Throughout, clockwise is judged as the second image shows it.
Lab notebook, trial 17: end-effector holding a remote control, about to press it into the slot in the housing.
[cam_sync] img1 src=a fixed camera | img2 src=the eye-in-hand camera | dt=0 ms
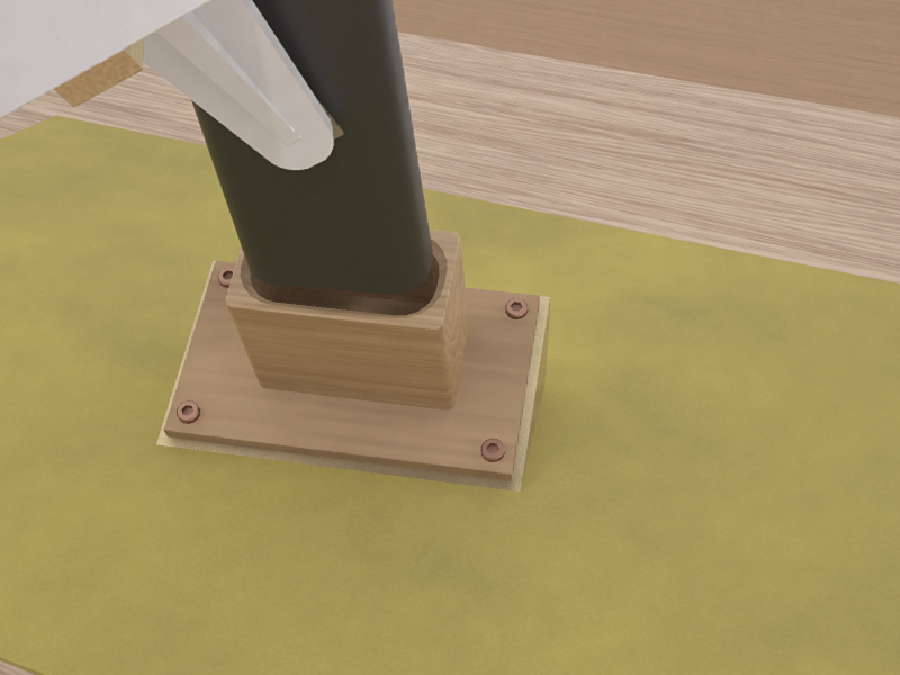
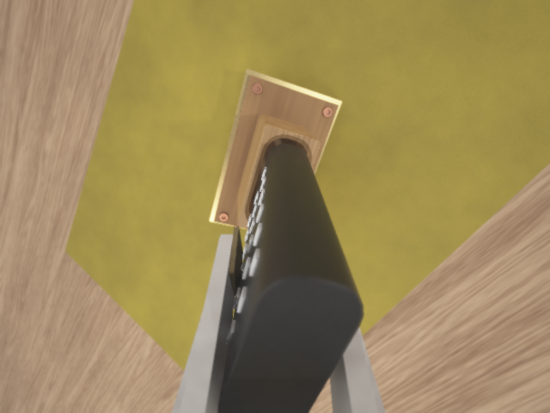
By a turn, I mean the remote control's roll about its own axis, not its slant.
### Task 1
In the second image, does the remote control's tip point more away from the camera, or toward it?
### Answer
away

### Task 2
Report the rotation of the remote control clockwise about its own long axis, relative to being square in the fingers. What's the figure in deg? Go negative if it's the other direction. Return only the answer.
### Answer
18

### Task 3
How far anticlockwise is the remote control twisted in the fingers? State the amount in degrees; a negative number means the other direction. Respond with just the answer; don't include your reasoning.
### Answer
-18
